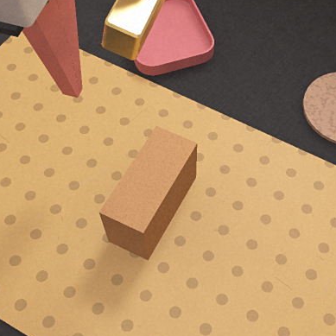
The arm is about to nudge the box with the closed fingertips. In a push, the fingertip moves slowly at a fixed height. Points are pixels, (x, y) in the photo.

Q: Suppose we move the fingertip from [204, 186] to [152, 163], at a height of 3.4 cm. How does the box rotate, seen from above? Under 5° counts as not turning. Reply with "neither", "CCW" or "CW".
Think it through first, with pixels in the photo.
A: In the photo, it goes mostly left.
The center of mass is at [152, 193].
The push's line passes above the center of mass.
Pushing left, above the center of mass, turns it counterclockwise.
Answer: CCW
